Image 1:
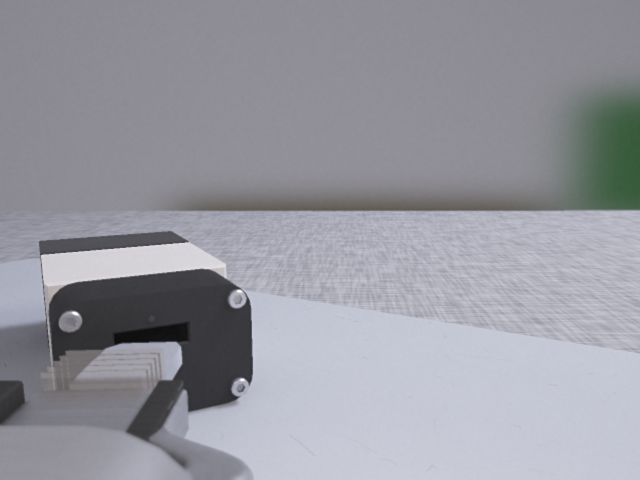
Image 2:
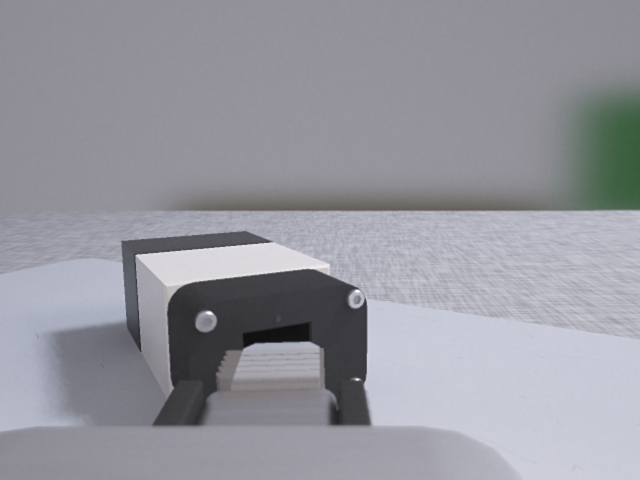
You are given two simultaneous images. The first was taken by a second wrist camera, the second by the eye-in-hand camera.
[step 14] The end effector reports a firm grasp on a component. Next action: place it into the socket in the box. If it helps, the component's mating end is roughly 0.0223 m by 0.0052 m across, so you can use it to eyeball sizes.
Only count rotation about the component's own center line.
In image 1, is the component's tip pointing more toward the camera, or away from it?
Away
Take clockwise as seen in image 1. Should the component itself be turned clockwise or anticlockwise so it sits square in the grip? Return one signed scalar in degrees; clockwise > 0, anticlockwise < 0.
2
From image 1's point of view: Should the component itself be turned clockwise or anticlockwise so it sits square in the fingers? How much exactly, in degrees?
Clockwise, 2 deg
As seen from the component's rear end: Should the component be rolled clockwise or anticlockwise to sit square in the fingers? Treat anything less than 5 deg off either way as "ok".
ok
